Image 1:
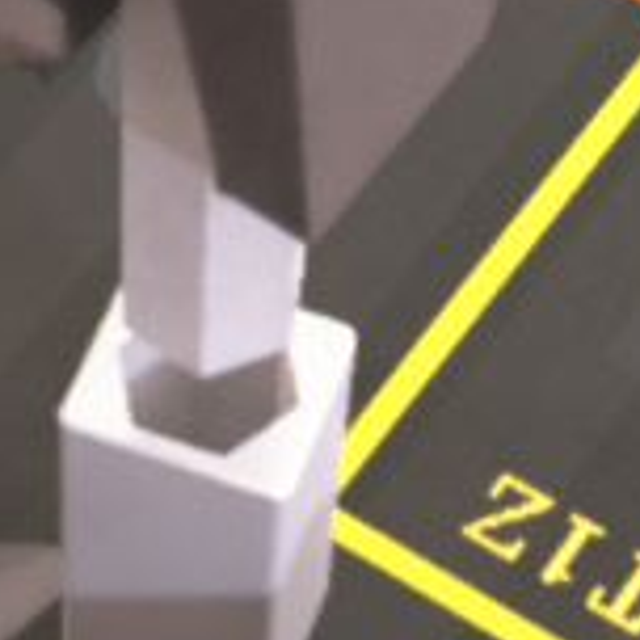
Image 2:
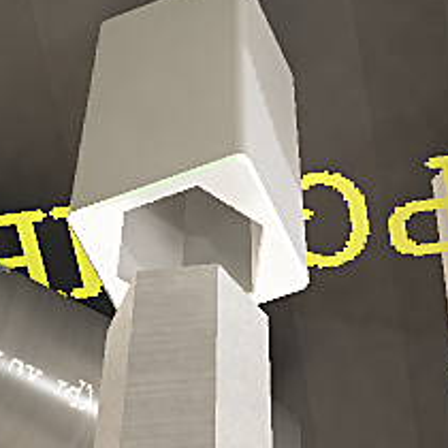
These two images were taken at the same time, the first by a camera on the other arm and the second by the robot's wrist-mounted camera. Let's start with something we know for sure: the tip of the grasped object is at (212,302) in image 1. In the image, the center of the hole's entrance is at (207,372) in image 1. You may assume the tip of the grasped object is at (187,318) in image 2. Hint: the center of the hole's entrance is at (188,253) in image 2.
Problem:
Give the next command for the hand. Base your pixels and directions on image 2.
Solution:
Turn the grasped object 15.7° anticlockwise, as seen from its rear end. Then slide it straight in.
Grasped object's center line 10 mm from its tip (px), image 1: (215,220)
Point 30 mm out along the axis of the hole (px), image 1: (219,123)
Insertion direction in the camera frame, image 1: [-0.01, 0.56, 0.83]
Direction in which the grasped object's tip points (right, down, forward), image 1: [-0.01, 0.55, 0.83]
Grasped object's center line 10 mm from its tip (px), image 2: (183,400)
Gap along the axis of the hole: 9.1 mm
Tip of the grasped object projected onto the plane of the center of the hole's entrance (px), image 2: (190,253)
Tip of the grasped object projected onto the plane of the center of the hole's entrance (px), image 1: (209,372)

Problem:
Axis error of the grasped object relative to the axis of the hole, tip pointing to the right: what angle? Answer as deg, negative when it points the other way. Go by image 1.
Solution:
0.4
